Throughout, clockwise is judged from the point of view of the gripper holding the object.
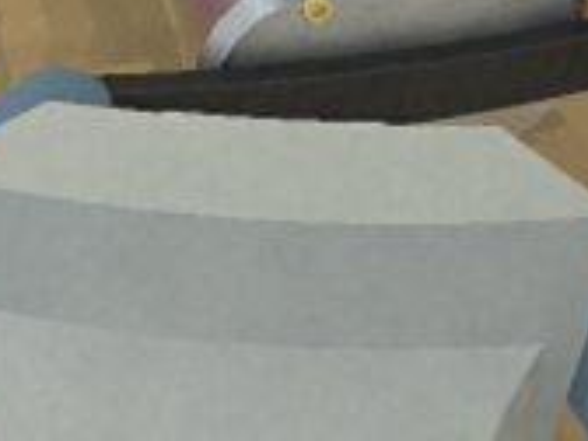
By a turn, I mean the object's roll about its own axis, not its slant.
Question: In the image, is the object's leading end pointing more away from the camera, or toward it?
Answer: Away
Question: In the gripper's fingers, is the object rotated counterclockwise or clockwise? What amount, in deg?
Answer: Clockwise, 8 degrees
